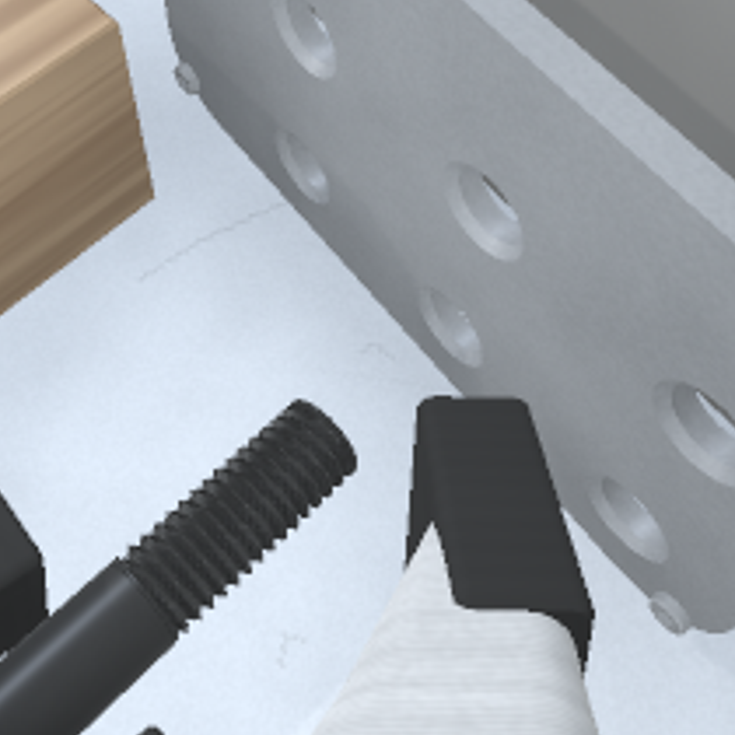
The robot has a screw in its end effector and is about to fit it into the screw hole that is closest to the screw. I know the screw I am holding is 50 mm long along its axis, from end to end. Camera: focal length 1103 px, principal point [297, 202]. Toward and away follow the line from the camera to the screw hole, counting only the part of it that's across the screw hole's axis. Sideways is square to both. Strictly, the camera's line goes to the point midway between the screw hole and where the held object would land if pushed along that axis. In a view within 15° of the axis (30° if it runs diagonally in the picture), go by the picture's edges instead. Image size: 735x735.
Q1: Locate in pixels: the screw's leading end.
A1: [326, 434]
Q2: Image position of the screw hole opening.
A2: [481, 211]
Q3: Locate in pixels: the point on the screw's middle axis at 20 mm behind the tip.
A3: [179, 568]
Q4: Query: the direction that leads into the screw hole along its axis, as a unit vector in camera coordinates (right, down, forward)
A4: [0.79, -0.52, 0.32]
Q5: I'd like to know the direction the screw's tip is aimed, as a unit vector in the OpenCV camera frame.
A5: [0.71, -0.56, 0.42]
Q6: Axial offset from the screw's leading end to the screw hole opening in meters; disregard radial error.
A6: 0.0314 m
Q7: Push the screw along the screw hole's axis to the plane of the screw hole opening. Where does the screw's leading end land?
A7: [544, 270]
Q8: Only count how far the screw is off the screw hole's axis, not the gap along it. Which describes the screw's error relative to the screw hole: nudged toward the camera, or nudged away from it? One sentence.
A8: It's nudged toward the camera.
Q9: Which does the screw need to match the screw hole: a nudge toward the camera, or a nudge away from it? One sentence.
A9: It needs a nudge away from the camera.
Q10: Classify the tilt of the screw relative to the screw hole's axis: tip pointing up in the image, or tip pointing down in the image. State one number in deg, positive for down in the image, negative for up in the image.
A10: -5
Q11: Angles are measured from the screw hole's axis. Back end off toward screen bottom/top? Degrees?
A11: Toward screen bottom, 5°
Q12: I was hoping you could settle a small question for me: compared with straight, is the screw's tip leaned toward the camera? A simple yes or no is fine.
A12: No
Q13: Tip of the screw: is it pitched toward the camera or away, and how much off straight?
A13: Away, 6°
